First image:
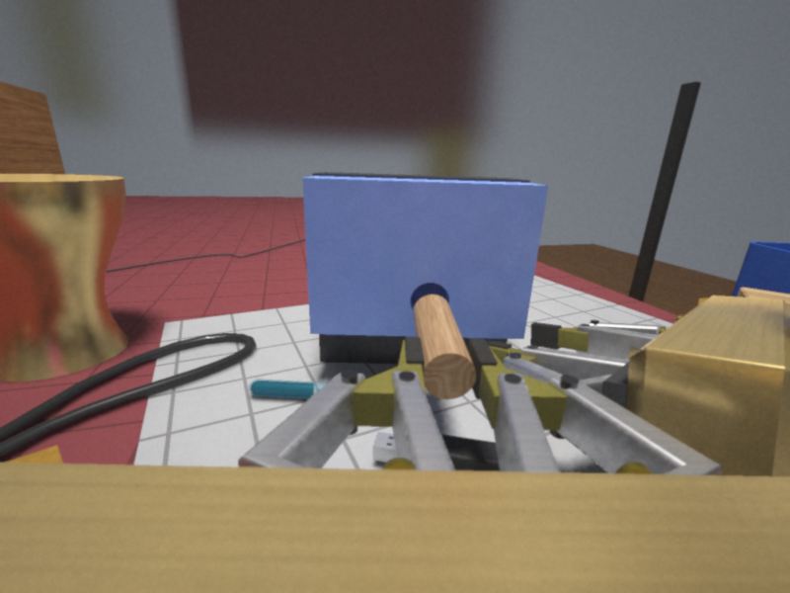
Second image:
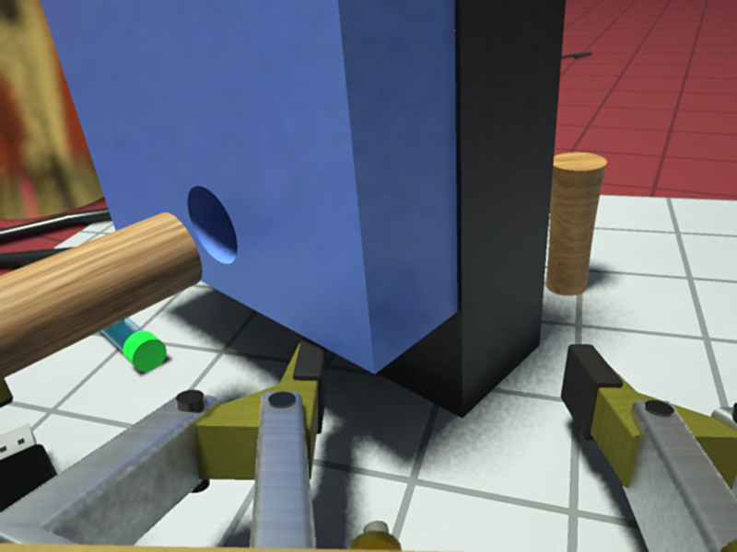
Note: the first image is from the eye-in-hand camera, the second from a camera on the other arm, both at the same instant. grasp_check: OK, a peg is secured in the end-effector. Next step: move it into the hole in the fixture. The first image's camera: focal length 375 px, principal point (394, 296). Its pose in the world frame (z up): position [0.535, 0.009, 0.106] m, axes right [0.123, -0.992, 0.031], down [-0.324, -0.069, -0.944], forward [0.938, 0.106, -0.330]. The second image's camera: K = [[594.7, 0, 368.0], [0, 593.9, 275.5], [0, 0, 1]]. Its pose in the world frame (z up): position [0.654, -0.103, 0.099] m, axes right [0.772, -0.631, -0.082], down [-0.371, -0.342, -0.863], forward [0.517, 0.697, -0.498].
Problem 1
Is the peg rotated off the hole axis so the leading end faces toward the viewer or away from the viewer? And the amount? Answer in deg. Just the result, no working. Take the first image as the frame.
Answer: 0 degrees
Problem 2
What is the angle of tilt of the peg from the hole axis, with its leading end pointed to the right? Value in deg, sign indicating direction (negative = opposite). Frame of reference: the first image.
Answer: 0
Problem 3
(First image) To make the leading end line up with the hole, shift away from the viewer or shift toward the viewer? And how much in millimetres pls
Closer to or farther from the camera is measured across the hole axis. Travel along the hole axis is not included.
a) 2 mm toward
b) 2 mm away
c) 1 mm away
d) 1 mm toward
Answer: a
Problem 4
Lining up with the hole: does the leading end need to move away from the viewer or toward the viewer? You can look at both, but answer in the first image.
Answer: Toward
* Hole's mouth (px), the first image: (429, 301)
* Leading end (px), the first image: (431, 312)
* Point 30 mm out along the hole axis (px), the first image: (437, 328)
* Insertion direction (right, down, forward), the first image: [-0.01, -0.33, 0.94]
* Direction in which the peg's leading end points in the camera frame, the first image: [-0.01, -0.33, 0.94]
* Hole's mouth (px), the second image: (211, 225)
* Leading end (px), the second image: (179, 248)
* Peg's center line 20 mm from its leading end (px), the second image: (86, 289)
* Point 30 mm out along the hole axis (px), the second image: (76, 283)
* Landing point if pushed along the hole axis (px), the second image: (214, 233)
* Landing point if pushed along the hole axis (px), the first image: (429, 305)
